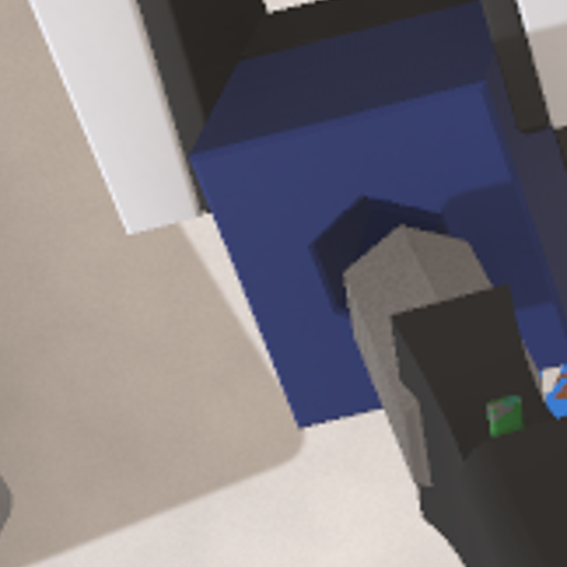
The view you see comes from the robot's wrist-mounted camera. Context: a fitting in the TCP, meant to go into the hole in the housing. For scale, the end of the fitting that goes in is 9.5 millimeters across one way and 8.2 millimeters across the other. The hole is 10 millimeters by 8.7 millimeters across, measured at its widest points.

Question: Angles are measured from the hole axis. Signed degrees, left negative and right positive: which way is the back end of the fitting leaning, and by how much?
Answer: +20.3°
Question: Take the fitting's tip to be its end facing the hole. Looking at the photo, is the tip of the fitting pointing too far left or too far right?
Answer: It's pointing too far left.
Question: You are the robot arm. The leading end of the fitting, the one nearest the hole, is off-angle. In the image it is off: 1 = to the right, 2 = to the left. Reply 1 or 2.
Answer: 2
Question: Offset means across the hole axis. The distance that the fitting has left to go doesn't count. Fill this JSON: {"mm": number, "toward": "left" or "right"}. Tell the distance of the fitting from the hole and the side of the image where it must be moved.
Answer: {"mm": 1.7, "toward": "left"}
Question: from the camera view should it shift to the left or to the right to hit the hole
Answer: to the left
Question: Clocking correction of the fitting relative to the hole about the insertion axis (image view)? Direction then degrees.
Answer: CCW 10.6 deg
